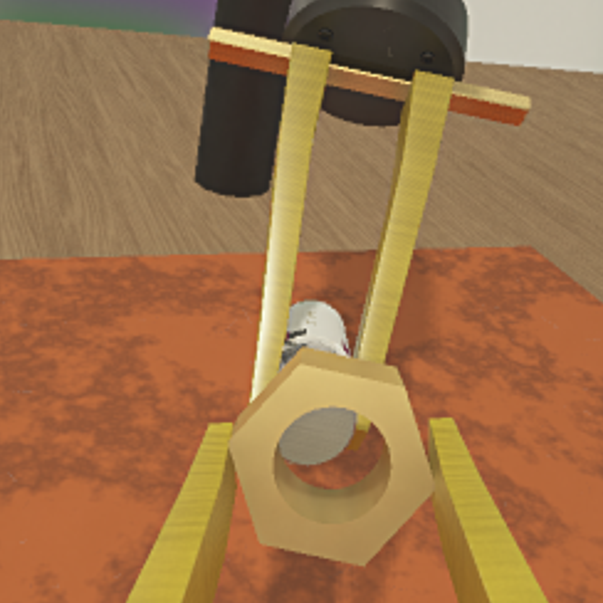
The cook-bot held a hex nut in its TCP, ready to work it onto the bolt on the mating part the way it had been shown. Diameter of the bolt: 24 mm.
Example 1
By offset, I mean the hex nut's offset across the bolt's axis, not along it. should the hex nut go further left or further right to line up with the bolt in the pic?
further left

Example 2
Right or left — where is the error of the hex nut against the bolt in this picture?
Right

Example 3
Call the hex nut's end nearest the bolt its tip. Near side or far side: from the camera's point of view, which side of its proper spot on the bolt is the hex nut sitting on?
Far side
